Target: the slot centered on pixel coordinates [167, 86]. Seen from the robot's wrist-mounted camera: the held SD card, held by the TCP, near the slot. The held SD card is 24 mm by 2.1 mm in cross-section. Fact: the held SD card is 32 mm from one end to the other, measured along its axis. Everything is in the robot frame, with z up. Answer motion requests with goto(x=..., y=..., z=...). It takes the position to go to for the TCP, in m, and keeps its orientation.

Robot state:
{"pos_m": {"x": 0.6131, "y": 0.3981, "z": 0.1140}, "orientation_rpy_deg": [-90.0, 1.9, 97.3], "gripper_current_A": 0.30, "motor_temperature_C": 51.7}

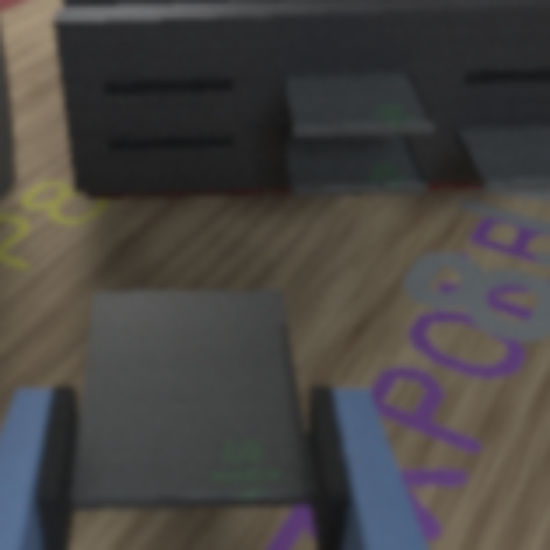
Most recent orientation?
[-90.0, 1.9, 97.3]
